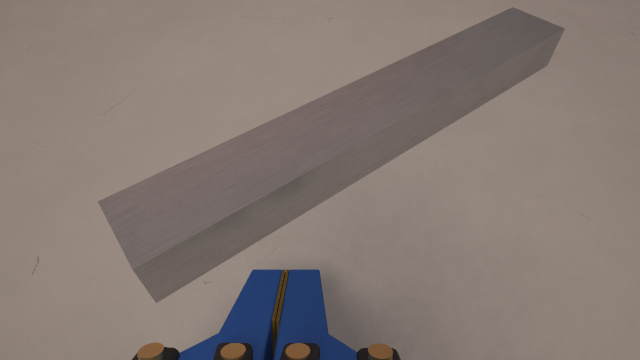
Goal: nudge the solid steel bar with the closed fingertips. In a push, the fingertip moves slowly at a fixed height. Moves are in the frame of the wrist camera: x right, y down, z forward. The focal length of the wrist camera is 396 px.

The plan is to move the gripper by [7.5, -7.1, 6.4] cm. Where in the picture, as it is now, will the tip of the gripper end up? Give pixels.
[464, 98]

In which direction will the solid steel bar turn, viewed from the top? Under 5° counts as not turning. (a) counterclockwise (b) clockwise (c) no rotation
c
